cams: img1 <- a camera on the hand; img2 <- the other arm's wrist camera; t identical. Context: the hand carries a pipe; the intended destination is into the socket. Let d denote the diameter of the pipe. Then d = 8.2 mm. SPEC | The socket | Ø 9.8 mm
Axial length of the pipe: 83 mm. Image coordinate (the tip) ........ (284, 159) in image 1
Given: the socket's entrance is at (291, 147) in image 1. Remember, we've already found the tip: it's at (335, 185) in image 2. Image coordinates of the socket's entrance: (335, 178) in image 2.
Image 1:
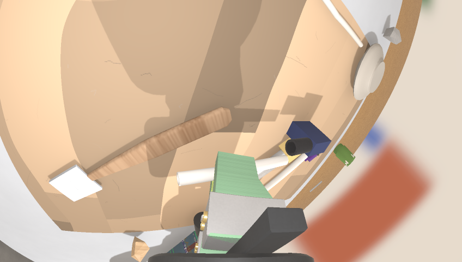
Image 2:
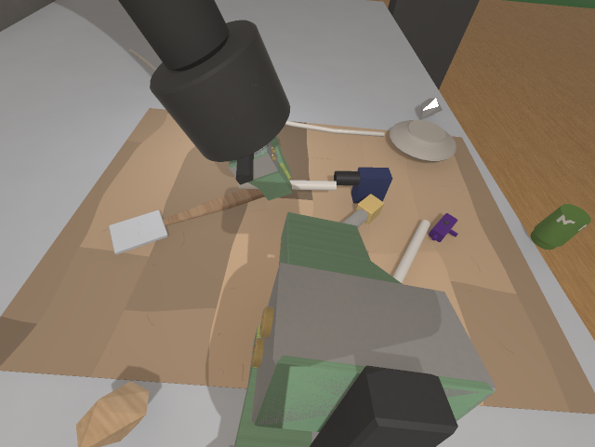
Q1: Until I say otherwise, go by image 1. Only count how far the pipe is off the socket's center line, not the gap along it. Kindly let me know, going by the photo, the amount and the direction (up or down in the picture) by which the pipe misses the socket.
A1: Down, 8.5 mm

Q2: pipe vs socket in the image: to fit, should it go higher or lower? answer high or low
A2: high

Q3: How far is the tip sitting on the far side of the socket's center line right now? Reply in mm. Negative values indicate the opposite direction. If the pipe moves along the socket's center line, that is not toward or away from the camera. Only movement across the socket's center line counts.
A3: 8.0

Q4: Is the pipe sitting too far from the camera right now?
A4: Yes
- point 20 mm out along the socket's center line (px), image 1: (272, 150)
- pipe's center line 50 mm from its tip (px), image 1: (229, 171)
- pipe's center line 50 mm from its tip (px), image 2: (278, 184)
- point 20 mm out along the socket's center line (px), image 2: (313, 177)
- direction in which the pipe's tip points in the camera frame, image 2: [1.00, 0.01, 0.09]
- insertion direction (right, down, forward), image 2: [1.00, 0.01, 0.09]
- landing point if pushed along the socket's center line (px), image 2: (337, 185)
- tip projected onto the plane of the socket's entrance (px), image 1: (285, 159)

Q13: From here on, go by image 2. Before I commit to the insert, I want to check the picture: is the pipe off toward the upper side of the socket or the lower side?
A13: It's off toward the lower side in the picture.

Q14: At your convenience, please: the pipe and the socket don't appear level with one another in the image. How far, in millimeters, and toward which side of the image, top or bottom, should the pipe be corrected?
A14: Toward the top, 6.7 mm
